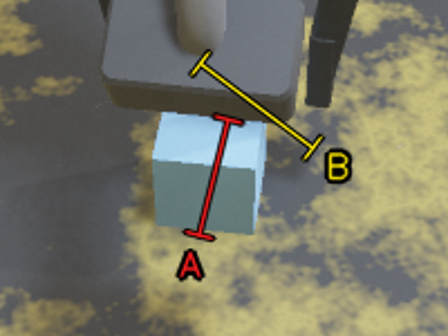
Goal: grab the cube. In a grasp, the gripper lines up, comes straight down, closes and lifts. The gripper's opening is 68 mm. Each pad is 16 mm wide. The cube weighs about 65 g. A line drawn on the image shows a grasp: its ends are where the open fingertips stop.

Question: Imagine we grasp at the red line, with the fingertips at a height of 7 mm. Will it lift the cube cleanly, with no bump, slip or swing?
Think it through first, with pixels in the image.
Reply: Open fingertips: [199, 235] and [228, 119]
Way in: clear.
The fingers overlap it by 35 mm from their tips.
Width at the pads: 41 mm
Once gripped, the pads press on it head-on.
Weight: about 65 g
Center of mass: [211, 161], 1 mm horizontally from the middle of where it's gripped
The pads can hold that.
Answer: Yes
